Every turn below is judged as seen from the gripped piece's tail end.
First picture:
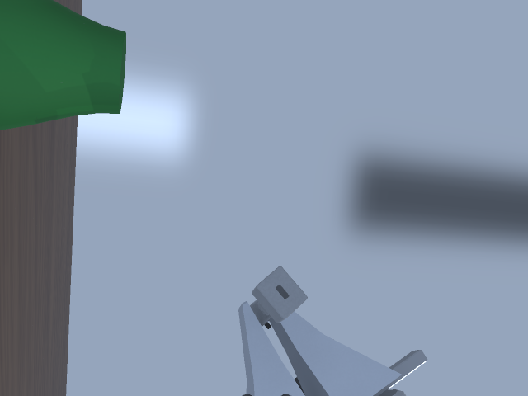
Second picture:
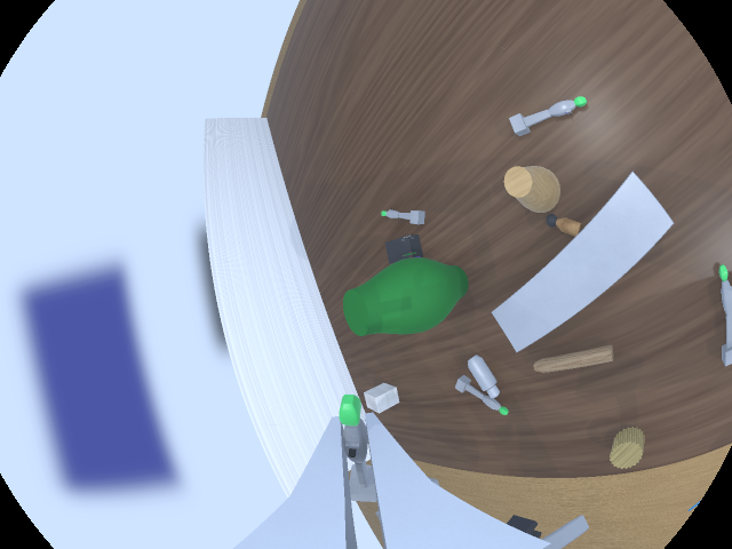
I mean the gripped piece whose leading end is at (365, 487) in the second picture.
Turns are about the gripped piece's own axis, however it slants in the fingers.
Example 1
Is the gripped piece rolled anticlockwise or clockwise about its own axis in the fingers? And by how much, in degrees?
11.2° clockwise

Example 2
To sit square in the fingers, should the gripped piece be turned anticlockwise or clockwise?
Anticlockwise
